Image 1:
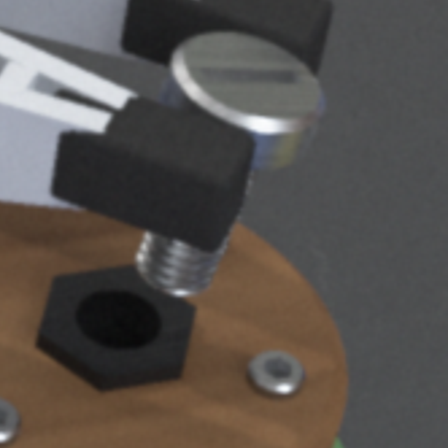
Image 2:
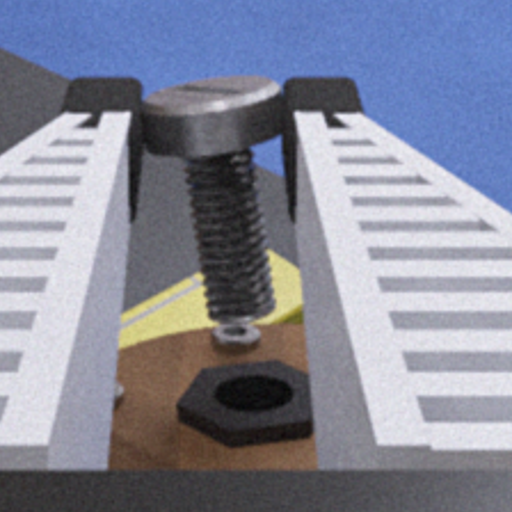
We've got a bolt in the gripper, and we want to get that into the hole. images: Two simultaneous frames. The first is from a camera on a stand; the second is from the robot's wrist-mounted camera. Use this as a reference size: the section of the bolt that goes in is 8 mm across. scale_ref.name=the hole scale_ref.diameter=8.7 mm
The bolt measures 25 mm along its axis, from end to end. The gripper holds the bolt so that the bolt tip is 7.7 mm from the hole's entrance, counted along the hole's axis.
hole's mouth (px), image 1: (118, 319)
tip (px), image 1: (173, 272)
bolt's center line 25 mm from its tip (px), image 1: (252, 75)
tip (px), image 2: (242, 312)
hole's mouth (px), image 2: (253, 393)
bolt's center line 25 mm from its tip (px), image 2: (208, 90)
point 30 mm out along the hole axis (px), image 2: (248, 129)
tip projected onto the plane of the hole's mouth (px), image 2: (243, 376)
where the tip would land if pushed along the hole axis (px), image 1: (159, 327)

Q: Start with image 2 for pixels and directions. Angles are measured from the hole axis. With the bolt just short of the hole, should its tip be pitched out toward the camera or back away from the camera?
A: Back away from the camera

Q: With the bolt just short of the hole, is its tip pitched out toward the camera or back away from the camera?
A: Out toward the camera

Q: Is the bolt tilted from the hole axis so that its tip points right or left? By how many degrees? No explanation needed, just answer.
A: right, 7°

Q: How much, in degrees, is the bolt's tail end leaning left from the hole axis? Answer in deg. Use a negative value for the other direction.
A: +7

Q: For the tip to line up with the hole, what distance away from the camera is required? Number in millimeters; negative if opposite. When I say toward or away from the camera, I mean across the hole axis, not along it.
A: -4

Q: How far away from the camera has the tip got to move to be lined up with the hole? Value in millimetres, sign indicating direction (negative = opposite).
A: -4
